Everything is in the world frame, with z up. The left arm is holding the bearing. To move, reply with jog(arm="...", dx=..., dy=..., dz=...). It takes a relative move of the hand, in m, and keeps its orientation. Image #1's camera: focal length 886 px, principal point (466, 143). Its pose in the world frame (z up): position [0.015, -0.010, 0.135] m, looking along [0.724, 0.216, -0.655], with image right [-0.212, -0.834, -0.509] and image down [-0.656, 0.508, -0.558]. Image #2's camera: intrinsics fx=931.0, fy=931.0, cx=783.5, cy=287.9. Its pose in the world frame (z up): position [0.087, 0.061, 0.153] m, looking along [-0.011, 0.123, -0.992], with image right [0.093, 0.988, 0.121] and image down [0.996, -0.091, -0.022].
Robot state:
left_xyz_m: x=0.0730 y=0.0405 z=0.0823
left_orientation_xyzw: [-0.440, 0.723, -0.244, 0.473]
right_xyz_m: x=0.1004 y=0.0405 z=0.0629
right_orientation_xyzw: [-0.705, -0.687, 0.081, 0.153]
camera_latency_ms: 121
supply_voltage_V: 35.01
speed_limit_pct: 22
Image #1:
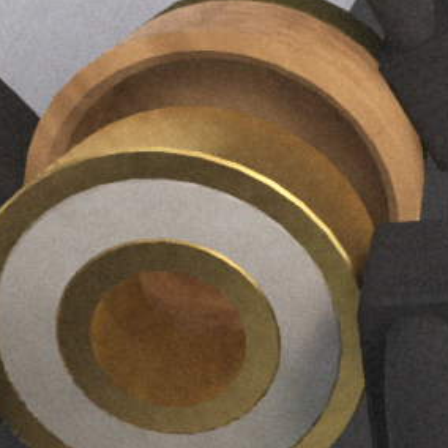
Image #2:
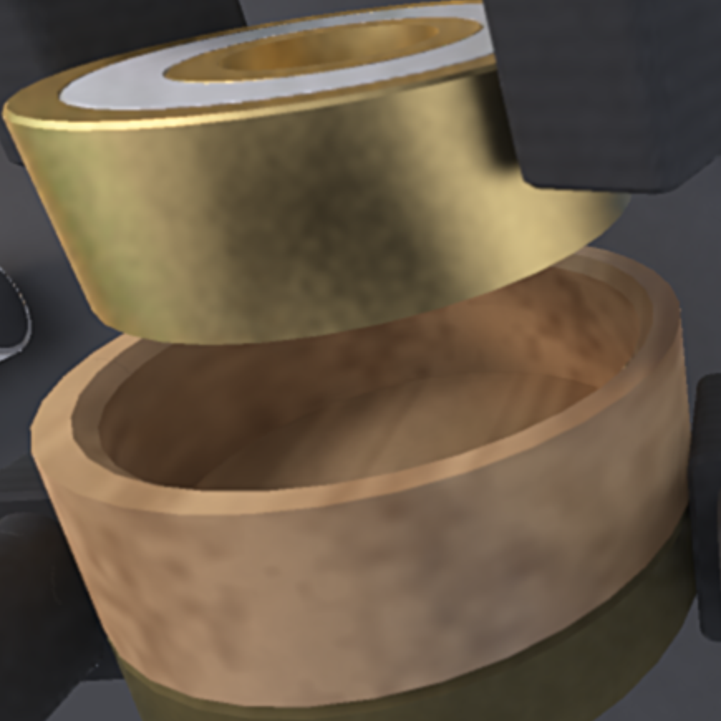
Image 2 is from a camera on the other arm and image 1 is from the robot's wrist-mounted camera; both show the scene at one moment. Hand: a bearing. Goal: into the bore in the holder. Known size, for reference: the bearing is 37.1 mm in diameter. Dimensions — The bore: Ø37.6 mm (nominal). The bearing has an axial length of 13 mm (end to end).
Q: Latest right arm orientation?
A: [-0.705, -0.687, 0.081, 0.153]
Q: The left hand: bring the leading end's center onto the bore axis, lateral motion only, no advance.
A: jog(arm="left", dx=0.0008, dy=-0.0008, dz=0.0018)
